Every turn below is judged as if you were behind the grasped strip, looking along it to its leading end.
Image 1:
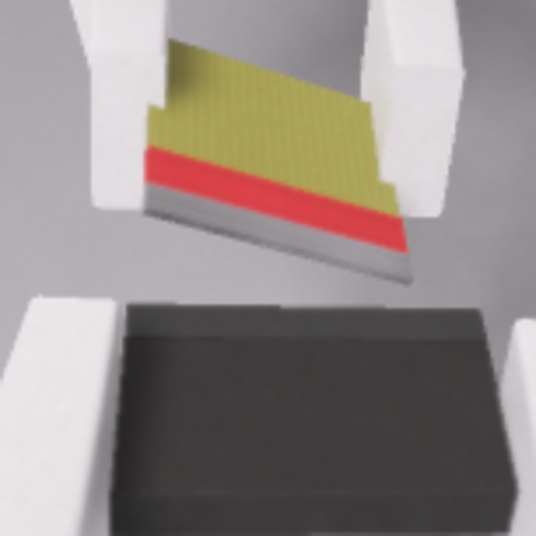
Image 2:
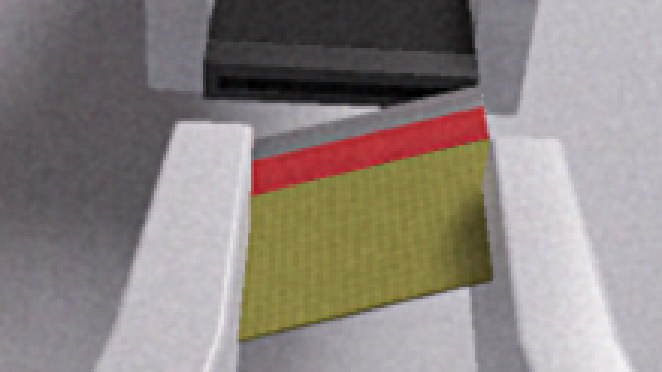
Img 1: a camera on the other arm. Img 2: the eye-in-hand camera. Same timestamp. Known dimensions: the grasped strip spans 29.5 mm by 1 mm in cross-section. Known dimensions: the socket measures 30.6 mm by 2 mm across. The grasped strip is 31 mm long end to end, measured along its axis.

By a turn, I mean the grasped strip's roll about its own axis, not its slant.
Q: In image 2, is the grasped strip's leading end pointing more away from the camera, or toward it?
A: away
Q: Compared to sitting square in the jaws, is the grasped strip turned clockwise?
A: no
